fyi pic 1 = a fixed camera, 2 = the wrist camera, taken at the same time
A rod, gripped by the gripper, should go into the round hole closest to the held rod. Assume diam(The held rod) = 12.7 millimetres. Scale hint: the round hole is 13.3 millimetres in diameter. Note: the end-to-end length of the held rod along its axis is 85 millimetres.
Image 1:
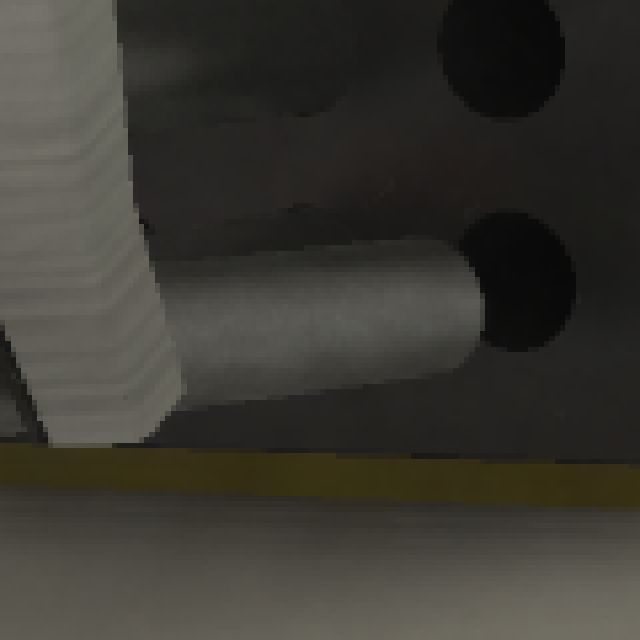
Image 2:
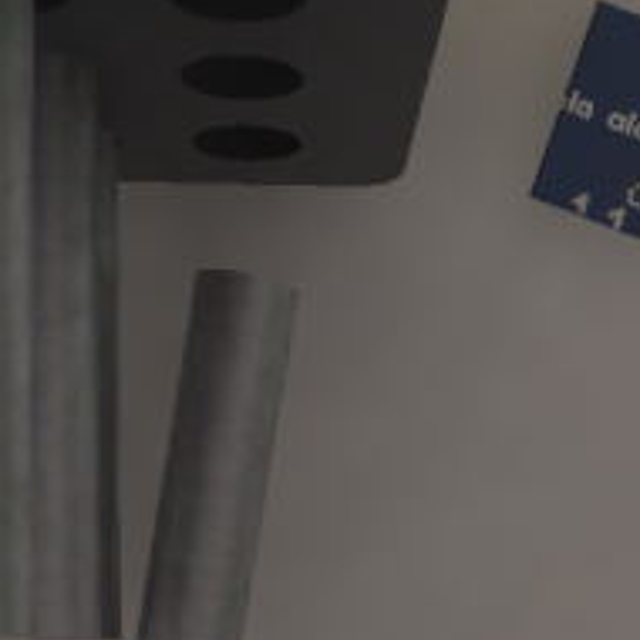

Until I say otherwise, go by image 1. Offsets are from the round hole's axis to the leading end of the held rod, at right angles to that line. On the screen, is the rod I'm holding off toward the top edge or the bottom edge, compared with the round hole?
bottom

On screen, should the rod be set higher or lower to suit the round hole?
higher

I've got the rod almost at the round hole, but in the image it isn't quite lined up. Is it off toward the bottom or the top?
bottom

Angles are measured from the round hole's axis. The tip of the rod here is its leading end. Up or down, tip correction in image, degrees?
Up 2°

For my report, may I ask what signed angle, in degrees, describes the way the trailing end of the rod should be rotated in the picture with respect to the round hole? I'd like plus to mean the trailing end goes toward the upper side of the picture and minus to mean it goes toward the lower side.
-2°

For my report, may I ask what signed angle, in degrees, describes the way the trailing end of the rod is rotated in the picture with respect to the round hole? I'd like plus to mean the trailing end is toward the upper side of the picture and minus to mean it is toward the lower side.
+2°

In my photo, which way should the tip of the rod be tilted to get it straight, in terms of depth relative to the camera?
Away from the camera

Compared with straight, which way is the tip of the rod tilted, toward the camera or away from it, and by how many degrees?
Toward the camera, 9°
